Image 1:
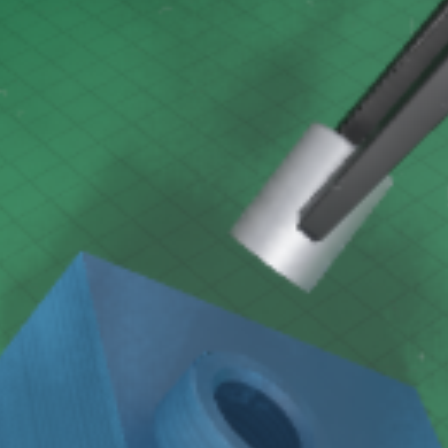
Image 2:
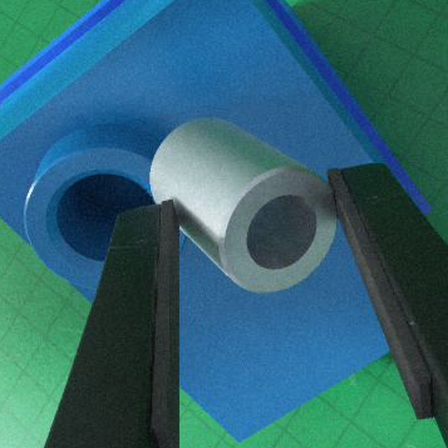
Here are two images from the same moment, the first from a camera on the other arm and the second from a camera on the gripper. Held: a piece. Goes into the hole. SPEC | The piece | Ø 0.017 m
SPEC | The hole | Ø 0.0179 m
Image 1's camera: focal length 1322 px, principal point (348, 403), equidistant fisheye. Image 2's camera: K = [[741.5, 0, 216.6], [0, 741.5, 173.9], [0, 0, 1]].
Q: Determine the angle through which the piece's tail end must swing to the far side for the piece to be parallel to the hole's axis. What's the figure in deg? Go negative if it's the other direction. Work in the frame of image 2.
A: 7
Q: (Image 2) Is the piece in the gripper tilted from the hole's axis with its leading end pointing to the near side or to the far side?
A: Far side
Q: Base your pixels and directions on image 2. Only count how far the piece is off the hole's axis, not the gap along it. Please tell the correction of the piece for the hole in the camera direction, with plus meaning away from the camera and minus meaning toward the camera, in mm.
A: +17.7 mm
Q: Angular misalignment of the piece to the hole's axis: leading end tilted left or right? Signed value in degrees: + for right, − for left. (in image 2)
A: -22
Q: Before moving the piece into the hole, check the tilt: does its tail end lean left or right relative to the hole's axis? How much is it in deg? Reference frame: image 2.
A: 22° right
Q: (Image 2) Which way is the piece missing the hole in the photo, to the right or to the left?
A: It's missing it to the right.
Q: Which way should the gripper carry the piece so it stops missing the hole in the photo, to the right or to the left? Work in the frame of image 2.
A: It should carry it to the left.
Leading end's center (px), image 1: (268, 262)
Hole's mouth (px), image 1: (264, 416)
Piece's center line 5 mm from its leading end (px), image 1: (286, 239)
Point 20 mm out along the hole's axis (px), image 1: (342, 334)
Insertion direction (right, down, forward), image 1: [-0.63, 0.64, 0.44]
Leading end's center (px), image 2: (202, 171)
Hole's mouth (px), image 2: (106, 223)
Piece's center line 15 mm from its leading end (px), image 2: (249, 207)
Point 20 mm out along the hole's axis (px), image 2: (94, 289)
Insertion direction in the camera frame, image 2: [-0.04, -0.43, 0.90]
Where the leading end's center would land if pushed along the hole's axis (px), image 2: (200, 137)
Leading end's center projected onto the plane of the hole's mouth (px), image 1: (221, 315)
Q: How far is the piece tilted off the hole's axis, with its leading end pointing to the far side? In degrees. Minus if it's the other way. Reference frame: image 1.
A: -23
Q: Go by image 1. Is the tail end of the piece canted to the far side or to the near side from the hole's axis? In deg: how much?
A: 23° to the far side
